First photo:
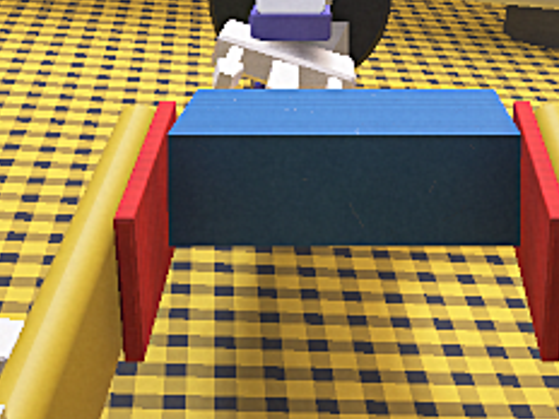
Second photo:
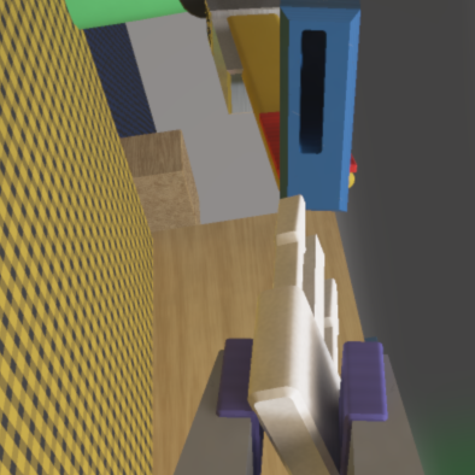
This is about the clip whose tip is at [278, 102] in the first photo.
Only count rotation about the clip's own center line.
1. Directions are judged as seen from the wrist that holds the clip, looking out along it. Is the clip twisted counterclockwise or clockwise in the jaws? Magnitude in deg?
18 degrees counterclockwise
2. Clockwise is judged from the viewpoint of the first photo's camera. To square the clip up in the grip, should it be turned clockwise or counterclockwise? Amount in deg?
18 degrees counterclockwise
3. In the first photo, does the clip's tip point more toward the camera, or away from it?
toward
